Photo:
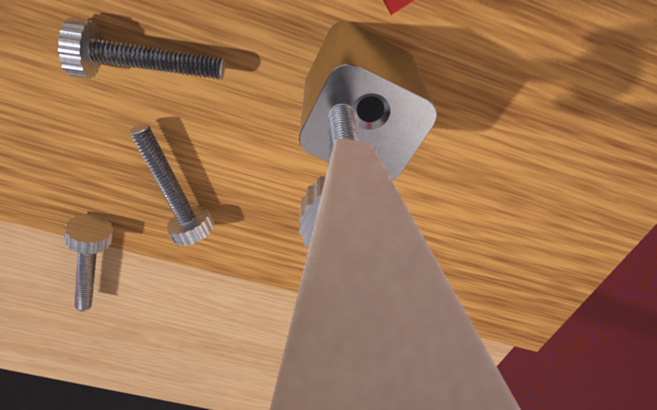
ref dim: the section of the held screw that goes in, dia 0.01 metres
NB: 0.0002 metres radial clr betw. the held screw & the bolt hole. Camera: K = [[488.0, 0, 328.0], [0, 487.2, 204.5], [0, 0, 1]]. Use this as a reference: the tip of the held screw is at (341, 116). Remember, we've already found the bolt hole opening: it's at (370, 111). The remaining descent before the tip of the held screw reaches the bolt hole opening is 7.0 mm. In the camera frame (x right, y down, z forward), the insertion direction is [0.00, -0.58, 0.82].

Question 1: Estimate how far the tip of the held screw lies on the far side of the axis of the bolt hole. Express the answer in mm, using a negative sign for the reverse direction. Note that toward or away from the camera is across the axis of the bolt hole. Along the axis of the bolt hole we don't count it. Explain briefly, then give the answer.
Tip at (341, 116), bolt hole at (370, 111)
Gap along the axis ≈ 7.0 mm
Pushed straight in, it lands at (341, 107)
Its miss has a component of 7.7 px towards the camera
Scale that way ≈ 2.52 px/mm
Offset = 7.7 / 2.52 = 3.1 mm
So: -3.1
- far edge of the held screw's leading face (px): (343, 128)
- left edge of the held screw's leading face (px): (328, 117)
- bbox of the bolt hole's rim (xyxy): [356, 98, 384, 124]
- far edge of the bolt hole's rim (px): (371, 124)
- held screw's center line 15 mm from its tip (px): (342, 135)
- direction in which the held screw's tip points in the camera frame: [0.00, -0.58, 0.82]
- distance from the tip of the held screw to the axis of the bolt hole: 11.0 mm
